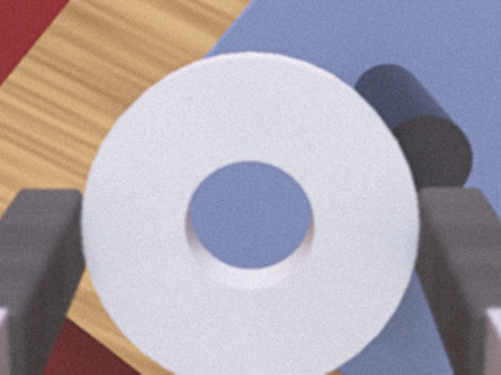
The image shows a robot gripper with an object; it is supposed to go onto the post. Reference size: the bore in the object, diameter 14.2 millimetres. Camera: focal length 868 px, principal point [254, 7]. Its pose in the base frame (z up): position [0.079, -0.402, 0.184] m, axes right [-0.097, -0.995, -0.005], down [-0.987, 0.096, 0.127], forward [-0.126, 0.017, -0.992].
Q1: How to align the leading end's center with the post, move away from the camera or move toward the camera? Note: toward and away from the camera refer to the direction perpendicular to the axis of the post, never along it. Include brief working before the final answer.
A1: Leading end at [250, 209], post at [426, 160]
Gap along the axis ≈ 23.7 mm
Pushed straight on, it lands at [252, 150]
Its miss has a component of 60.2 px toward the camera
Scale that way ≈ 6.78 px/mm
Offset = 60.2 / 6.78 = 8.9 mm
Answer: away
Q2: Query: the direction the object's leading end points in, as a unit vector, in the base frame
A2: [-0.10, 0.00, -1.00]
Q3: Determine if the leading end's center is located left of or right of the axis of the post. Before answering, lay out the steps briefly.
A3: Leading end at [250, 209], post at [426, 160]
Gap along the axis ≈ 23.7 mm
Pushed straight on, it lands at [252, 150]
Its miss has a component of 163.5 px left
Scale that way ≈ 7.0 px/mm
Offset = 163.5 / 7.0 = 23.4 mm
Answer: left
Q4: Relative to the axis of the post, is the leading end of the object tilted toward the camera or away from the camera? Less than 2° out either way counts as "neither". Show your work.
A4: Leading end at [250, 209]
10 mm back along its center line: [248, 234]
If it were straight, that would be at [250, 243]
The difference has a component of 8.7 px toward the camera
At about 9.21 px/mm, that's 8.7 / 9.21 = 0.9 mm
Its back end leans asin(0.9 / 10) = 5° that way, so its leading end points away from the camera
Answer: away
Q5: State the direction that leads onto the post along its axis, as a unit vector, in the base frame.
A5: [0.00, 0.00, -1.00]
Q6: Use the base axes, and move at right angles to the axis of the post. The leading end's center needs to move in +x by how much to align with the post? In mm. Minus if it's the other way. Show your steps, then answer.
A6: Move right ≈ 23.3 mm, along [0.21, -0.98, 0.00]
Move away from the camera ≈ 8.9 mm, along [-0.98, -0.21, 0.00]
x: 23.3 × 0.21 + 8.9 × -0.98 = -3.8 mm
Answer: -3.8
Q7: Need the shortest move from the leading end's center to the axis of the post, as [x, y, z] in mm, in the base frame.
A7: [-3.8, -24.7, 0.0]
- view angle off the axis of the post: 20°
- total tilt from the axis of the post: 5°
